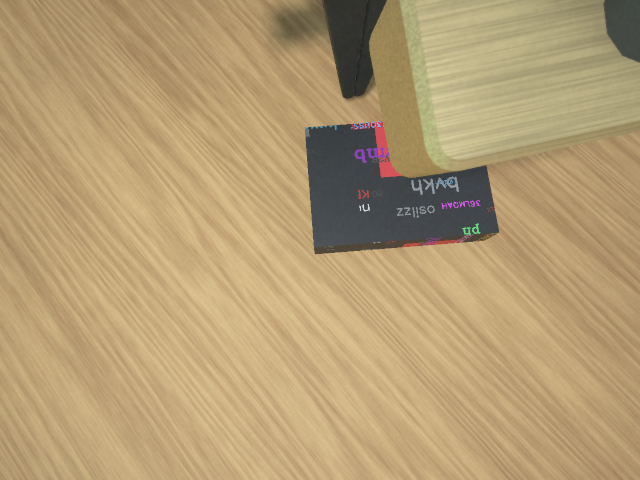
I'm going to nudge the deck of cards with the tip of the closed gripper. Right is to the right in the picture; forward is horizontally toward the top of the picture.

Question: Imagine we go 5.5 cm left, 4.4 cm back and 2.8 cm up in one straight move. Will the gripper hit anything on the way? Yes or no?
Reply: No
